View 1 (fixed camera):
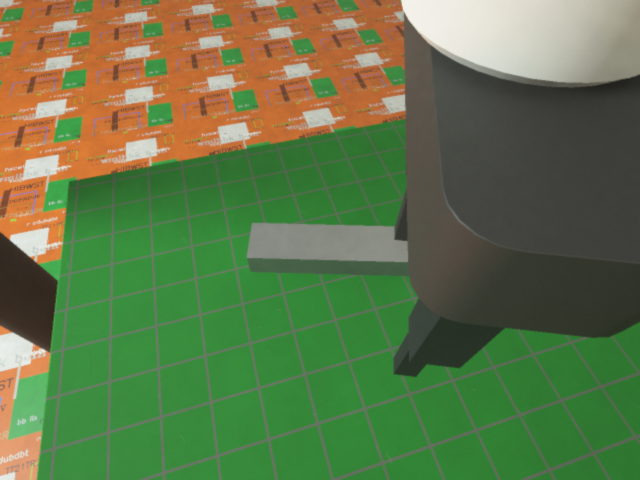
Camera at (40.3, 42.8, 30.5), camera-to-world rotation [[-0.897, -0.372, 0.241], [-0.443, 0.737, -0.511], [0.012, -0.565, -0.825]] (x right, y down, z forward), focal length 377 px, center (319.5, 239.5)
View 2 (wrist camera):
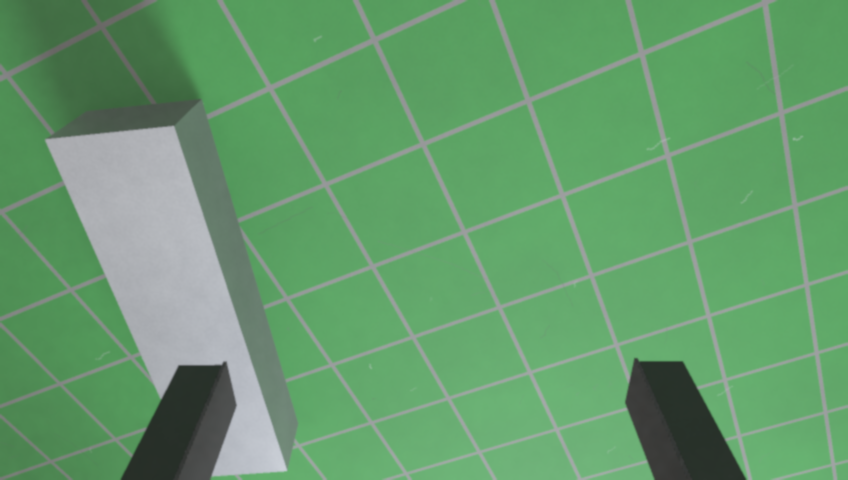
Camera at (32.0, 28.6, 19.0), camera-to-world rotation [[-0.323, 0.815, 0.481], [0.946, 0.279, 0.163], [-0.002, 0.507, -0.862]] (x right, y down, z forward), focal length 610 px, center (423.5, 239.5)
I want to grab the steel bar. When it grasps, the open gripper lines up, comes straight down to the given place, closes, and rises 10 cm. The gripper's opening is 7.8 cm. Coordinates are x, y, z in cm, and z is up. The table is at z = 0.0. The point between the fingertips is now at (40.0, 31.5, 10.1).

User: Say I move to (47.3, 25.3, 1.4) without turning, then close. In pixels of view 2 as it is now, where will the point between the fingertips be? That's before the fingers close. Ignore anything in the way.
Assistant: (199, 312)

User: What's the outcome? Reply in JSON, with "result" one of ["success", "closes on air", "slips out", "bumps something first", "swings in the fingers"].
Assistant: {"result": "success"}

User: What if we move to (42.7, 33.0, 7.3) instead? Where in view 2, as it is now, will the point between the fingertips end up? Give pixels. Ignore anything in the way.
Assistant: (450, 394)

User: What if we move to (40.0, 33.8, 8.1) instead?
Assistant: (523, 342)

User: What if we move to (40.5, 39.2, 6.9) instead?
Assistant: (697, 378)

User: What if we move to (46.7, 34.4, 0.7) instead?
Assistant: (443, 349)

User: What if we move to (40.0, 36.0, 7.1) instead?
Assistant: (597, 338)

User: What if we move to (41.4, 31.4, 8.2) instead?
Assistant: (405, 365)
